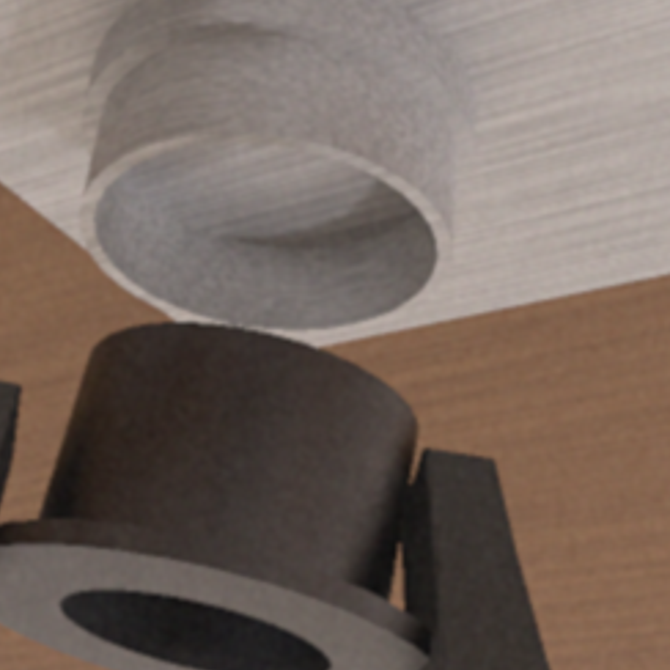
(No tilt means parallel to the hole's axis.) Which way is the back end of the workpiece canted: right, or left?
It's canted left.
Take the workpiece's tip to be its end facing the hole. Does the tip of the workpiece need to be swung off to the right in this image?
No.
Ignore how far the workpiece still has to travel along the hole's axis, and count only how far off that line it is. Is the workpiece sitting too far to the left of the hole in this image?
No
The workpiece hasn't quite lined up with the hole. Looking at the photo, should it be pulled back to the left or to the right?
It should be pulled back to the left.
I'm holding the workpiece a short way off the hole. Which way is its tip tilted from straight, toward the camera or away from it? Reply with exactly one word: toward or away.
toward
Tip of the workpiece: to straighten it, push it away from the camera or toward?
Away
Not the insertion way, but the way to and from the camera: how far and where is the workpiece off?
6.2 mm too close to the camera
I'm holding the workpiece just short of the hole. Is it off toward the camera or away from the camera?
It's off toward the camera.
